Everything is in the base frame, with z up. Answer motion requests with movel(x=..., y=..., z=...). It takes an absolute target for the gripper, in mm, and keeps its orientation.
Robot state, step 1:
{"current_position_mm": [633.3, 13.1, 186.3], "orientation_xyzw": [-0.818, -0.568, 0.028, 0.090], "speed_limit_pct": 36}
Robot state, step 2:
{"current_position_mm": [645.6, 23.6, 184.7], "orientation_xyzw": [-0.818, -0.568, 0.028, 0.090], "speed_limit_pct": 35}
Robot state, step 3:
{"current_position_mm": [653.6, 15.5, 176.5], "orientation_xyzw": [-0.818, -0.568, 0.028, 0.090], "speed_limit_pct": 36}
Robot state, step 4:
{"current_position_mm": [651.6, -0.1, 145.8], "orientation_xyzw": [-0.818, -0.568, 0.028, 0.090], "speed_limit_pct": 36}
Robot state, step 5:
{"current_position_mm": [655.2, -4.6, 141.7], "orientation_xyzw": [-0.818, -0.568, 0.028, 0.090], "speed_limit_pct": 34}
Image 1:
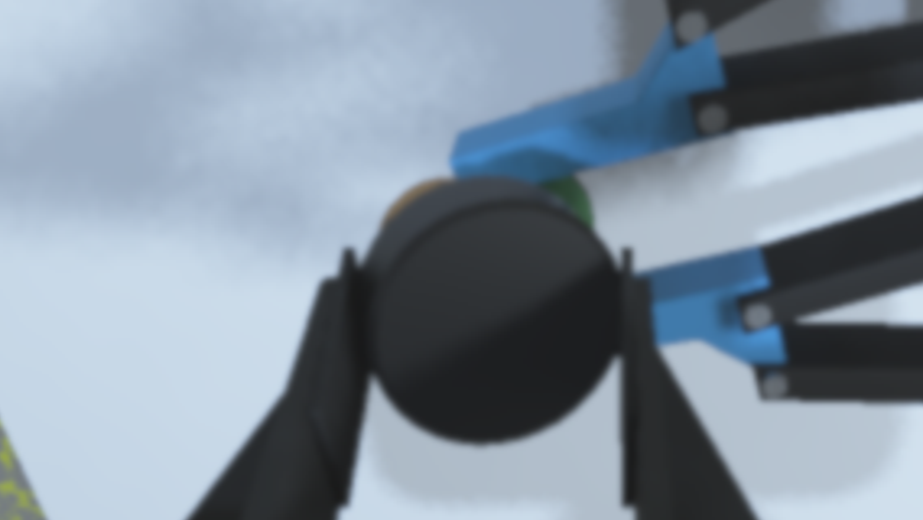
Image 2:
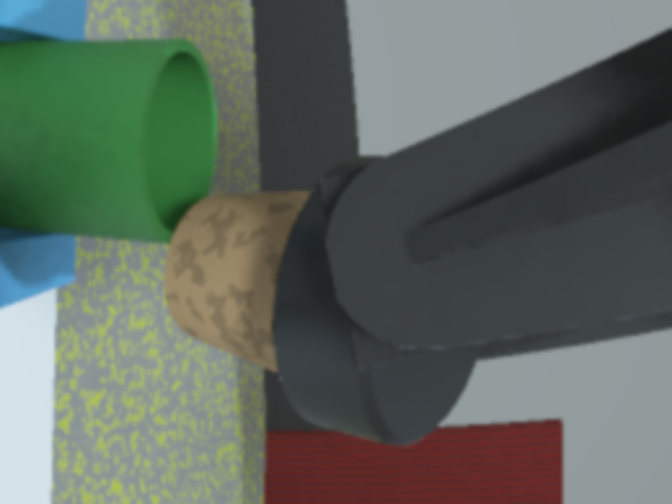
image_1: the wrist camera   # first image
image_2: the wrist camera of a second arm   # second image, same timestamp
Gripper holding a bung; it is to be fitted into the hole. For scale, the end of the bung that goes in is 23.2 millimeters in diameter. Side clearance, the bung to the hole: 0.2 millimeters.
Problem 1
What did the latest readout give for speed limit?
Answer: 34%
